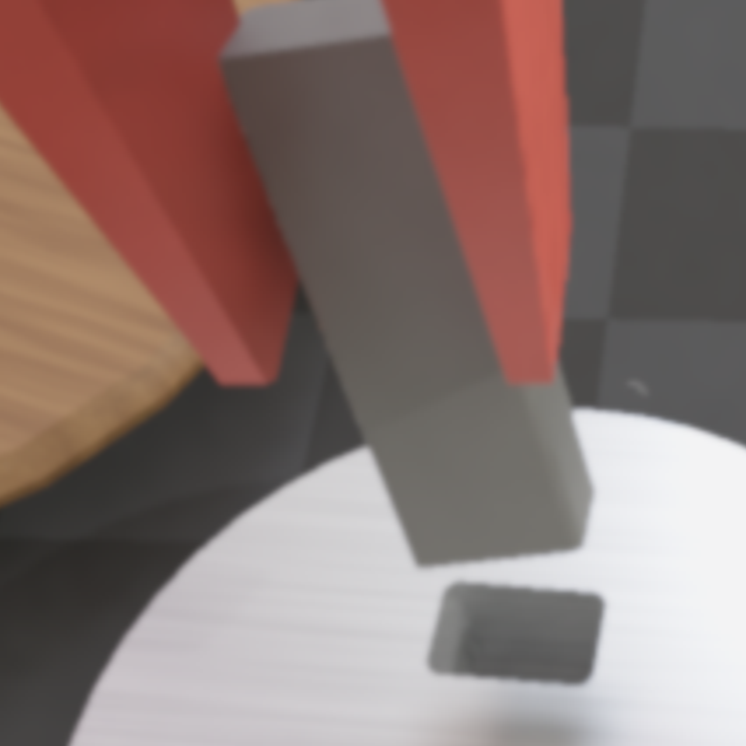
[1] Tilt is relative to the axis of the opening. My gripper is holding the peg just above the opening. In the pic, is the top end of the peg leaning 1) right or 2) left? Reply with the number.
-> 2

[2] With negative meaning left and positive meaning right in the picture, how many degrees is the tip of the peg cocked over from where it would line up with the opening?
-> 2.2°

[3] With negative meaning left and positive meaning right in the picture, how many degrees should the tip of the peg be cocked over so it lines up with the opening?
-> -2.2°

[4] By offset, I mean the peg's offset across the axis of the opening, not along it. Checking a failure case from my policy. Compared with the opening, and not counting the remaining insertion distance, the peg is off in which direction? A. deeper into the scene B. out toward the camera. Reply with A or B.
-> B

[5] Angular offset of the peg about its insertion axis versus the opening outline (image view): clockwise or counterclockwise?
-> counterclockwise

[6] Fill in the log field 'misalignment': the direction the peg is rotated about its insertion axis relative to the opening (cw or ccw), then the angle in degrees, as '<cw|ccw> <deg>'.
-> ccw 5.1

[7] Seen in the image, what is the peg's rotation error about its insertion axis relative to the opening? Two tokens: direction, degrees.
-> anticlockwise 5.1

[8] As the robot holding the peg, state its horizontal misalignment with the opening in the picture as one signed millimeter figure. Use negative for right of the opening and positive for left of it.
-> -2.0 mm

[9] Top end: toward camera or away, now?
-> away
